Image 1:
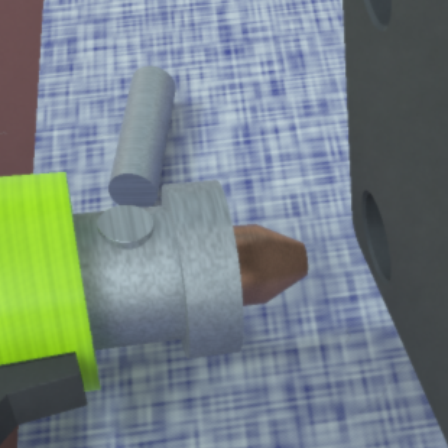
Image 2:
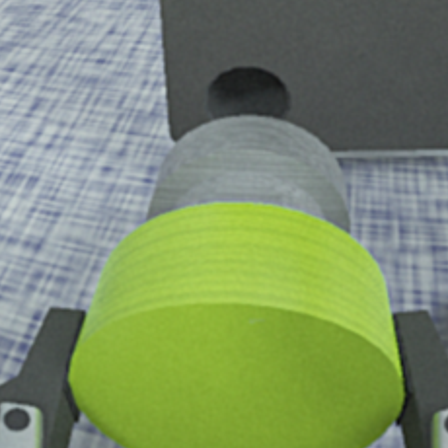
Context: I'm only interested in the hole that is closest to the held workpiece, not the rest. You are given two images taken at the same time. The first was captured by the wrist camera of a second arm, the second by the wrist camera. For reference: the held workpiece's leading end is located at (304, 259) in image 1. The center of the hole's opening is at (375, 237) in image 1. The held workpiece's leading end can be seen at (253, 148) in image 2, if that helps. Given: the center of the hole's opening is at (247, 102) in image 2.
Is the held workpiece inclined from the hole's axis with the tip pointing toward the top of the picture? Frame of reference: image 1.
No
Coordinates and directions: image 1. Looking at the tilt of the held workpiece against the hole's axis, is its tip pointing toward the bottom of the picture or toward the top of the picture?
Down
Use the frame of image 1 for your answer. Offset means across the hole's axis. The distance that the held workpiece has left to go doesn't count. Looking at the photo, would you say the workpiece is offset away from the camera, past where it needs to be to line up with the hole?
No
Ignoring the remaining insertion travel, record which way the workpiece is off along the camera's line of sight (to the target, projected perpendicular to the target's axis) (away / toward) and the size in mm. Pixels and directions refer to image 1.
Toward, 1.8 mm
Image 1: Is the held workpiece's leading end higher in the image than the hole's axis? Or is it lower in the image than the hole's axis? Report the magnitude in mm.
1.1 mm lower
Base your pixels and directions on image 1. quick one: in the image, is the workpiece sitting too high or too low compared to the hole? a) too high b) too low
b
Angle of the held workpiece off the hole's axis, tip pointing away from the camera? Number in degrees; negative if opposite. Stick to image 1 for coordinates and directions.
4
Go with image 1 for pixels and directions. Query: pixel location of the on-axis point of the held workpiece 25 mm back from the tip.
(215, 268)
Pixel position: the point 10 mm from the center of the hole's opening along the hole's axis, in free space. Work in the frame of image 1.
(342, 245)
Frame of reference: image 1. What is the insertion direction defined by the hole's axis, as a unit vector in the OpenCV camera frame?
[0.95, -0.26, 0.15]
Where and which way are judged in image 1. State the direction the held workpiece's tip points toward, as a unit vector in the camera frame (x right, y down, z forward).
[0.96, -0.15, 0.25]
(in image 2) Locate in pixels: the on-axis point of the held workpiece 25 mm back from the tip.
(249, 204)
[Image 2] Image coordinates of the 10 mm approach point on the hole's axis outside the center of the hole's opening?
(246, 123)
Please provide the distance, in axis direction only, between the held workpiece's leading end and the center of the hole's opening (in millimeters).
21.9
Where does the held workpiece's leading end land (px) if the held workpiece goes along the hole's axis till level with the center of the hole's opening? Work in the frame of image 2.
(253, 101)
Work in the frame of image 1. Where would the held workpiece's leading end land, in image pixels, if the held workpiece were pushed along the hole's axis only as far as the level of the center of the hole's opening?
(378, 241)
